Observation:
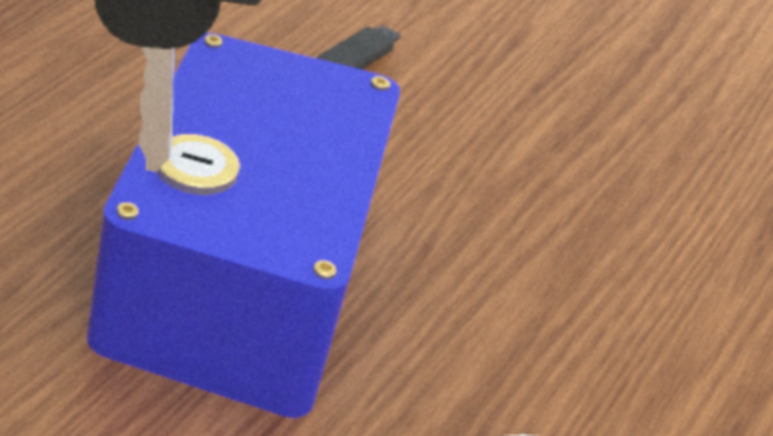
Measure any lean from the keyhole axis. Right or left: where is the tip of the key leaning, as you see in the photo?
right

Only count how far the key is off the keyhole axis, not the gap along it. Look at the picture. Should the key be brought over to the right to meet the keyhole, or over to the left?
right

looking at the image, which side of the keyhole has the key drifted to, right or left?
left

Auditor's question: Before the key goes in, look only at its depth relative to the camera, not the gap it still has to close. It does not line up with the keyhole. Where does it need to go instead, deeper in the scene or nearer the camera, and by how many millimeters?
Deeper in the scene, 40.1 mm

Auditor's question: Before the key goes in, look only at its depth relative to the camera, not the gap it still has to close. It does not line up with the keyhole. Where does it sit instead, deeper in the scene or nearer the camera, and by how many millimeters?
Nearer the camera, 40.1 mm

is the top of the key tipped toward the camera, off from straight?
no

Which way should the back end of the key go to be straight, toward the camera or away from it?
Toward the camera, by 18.2°.

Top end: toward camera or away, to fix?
toward
